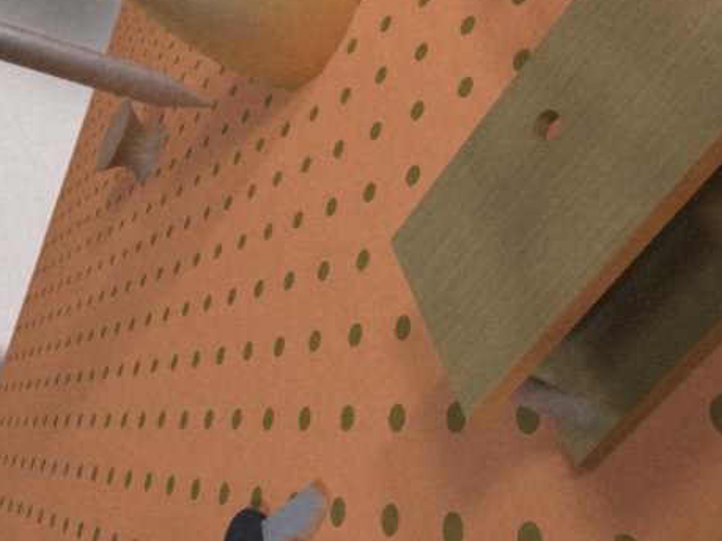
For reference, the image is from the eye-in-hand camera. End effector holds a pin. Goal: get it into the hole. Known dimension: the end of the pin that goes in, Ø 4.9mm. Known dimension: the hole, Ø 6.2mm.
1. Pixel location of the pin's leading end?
(211, 105)

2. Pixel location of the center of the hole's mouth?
(546, 126)

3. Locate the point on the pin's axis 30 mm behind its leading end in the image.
(3, 41)

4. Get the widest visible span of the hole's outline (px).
36 px

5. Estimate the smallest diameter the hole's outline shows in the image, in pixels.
25 px

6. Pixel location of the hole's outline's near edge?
(558, 131)

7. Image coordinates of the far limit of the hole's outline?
(534, 122)

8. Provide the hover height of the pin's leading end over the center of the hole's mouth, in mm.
62.3 mm

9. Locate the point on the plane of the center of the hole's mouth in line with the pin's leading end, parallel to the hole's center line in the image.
(590, 274)

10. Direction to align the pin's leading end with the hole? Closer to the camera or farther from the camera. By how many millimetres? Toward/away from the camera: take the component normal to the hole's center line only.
Farther, 20.3 mm

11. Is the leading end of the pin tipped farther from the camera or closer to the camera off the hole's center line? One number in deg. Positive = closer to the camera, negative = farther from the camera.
-0.2

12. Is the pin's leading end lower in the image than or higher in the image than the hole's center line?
Lower

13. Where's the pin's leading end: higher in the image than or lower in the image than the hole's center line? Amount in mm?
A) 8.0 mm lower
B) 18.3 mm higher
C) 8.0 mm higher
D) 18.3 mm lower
D
